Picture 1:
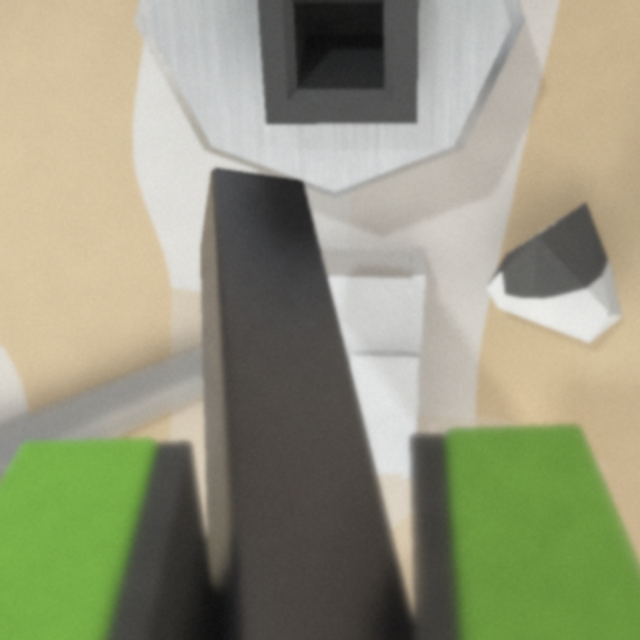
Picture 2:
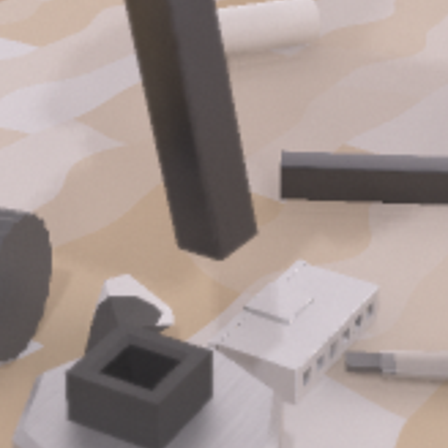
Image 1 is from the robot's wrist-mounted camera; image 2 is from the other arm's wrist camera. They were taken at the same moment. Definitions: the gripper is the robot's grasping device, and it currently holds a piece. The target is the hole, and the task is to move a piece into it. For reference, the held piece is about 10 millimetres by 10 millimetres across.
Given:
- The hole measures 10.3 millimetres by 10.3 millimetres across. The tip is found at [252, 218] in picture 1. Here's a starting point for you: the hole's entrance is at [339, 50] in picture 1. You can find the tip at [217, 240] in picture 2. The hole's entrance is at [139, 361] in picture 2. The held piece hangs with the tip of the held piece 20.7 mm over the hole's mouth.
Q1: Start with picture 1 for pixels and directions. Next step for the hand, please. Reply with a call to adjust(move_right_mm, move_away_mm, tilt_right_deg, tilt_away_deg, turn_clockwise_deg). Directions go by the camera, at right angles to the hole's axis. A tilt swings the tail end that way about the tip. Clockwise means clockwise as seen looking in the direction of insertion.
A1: adjust(7.1, -12.1, -7, 8, -12)
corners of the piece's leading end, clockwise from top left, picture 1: [211, 166], [306, 180], [291, 267], [199, 255]
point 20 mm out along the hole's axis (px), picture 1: [334, 119]
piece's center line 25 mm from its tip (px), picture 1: [265, 320]
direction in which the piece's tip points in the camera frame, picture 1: [-0.15, -0.49, 0.86]
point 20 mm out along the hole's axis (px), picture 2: [137, 258]
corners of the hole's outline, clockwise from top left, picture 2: [97, 367], [129, 338], [181, 355], [149, 385]
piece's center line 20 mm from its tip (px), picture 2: [196, 133]
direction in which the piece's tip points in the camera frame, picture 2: [0.20, 0.88, 0.43]
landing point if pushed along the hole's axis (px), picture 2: [217, 345]
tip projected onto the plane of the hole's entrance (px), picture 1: [266, 137]
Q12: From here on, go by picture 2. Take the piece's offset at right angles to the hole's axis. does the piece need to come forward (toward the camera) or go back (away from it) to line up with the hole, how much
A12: forward, 4.7 mm
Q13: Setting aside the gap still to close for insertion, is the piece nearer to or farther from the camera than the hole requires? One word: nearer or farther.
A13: farther
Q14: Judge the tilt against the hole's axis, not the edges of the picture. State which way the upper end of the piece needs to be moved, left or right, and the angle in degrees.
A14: Right, 10 degrees
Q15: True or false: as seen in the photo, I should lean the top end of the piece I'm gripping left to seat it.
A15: False
